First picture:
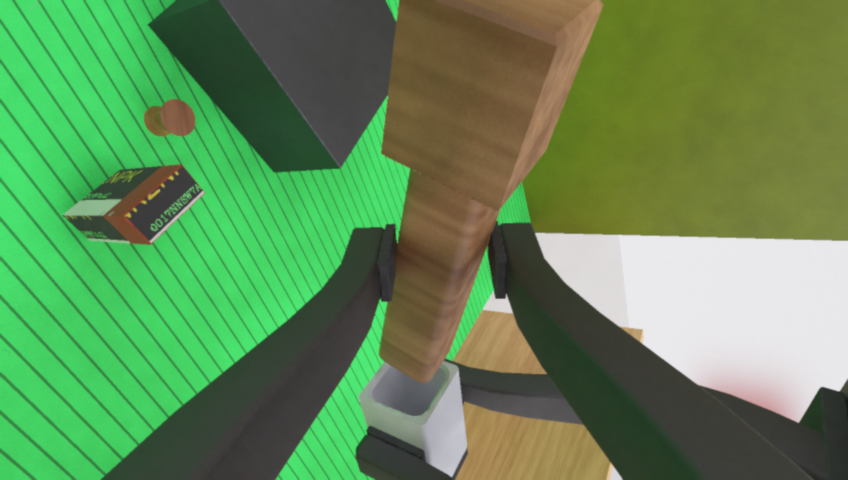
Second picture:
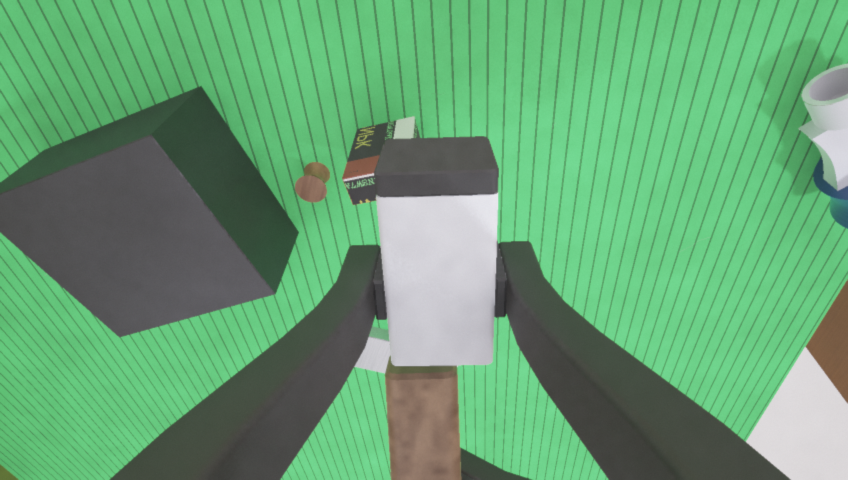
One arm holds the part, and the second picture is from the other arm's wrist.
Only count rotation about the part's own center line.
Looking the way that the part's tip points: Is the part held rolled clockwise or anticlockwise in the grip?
clockwise
